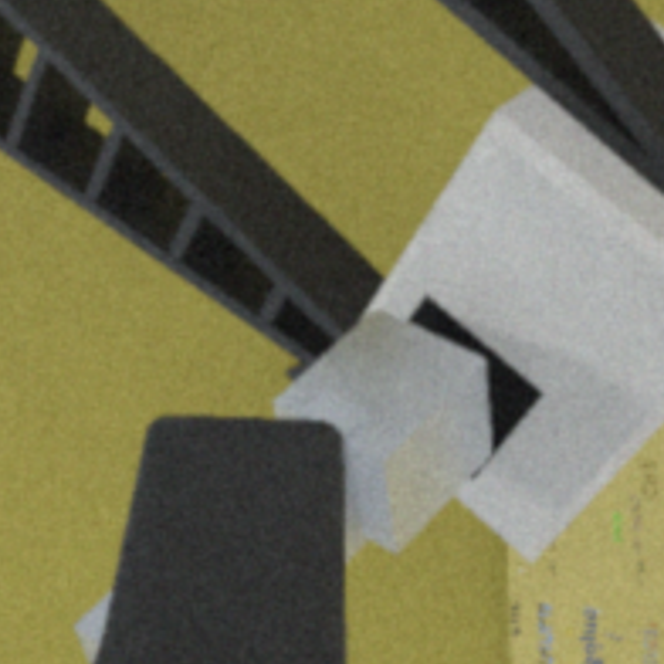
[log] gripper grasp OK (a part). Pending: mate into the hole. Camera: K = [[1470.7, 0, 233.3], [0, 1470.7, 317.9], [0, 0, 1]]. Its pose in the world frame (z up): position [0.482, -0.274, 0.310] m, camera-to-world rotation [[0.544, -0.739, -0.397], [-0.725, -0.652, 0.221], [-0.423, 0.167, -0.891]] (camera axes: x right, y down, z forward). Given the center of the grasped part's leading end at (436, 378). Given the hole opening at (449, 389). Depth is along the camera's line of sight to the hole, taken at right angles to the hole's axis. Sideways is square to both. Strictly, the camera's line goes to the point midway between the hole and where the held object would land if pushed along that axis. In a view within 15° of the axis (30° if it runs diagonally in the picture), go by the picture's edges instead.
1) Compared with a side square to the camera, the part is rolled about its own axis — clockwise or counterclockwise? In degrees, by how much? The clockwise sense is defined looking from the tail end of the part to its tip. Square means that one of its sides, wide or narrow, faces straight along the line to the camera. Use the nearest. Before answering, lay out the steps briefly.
Across its tip, its midline runs from (386, 354) to (488, 404)
Square to the camera, that would run from (391, 333) to (482, 424)
So it's rolled about 33° counterclockwise
=> Counterclockwise, 33 degrees
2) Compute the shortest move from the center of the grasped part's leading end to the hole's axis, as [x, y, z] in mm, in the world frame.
[-2.0, -1.3, -0.8]
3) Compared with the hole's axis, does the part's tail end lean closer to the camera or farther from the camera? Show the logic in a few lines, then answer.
If it were straight, the part would be seen about 42° from end-on
It's seen about 58° from end-on
Its tail end leans 58 - 42 = 16° farther from the camera, so its tip points closer to the camera
=> Farther
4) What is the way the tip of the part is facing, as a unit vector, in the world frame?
[0.61, 0.00, -0.79]
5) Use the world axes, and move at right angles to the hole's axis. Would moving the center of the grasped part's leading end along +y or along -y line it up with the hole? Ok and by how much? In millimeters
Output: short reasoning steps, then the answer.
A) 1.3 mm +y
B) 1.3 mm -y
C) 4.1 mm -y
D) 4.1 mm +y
Move down in the image ≈ 1.6 mm, along [-0.12, -0.99, -0.05]
Move farther from the camera ≈ 2.0 mm, along [-0.93, 0.13, -0.35]
y: 1.6 × -0.99 + 2.0 × 0.13 = -1.3 mm
=> B
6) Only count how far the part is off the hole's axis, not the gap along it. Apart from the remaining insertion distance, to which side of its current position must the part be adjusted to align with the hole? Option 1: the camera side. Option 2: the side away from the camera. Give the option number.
2
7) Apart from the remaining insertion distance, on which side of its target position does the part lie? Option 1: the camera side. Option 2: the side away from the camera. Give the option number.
1
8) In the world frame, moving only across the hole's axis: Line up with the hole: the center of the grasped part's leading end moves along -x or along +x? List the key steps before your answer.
Move down in the image ≈ 1.6 mm, along [-0.12, -0.99, -0.05]
Move farther from the camera ≈ 2.0 mm, along [-0.93, 0.13, -0.35]
x: 1.6 × -0.12 + 2.0 × -0.93 = -2.1 mm
=> -x
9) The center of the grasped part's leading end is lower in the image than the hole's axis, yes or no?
No
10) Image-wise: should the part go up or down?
Down
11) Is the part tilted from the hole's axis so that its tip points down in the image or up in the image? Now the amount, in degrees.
Up, 2 degrees
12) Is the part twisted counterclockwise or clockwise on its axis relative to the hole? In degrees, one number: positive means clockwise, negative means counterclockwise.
-26
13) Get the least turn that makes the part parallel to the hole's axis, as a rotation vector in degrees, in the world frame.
[0, 17, 0]
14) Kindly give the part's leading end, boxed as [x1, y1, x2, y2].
[380, 309, 491, 447]
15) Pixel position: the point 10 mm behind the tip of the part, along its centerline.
(371, 443)
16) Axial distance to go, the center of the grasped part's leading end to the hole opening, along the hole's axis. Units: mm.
2.5 mm
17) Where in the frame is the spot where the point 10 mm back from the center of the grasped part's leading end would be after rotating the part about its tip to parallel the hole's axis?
(382, 427)
